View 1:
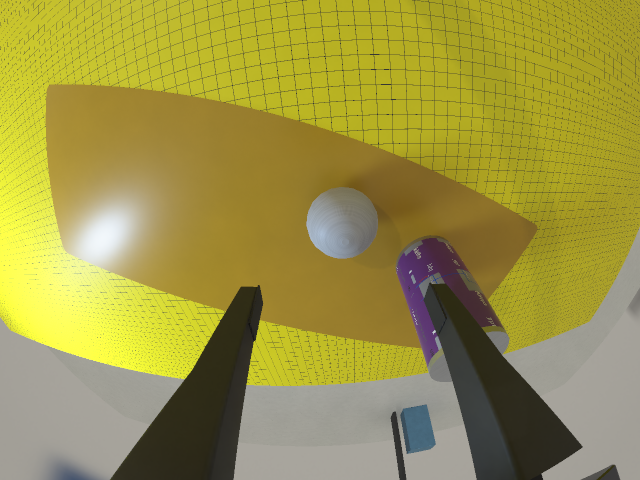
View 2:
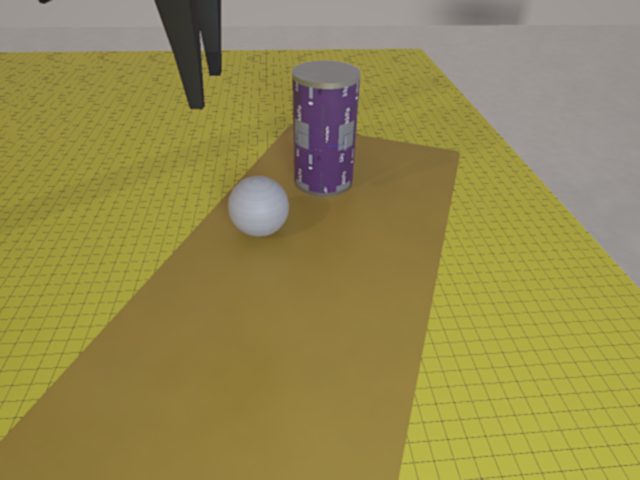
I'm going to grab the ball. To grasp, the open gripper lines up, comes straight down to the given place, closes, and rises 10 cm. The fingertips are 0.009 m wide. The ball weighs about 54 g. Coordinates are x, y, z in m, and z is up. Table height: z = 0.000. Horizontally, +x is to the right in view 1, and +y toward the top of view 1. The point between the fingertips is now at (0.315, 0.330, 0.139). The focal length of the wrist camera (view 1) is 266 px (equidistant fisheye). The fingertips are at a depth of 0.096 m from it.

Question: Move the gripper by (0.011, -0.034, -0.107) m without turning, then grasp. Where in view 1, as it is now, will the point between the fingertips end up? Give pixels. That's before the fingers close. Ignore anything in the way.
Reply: (345, 229)

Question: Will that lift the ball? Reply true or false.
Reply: true

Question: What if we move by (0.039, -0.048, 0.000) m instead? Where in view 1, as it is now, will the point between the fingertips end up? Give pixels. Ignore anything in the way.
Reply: (415, 357)

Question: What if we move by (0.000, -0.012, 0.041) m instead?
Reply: (352, 411)
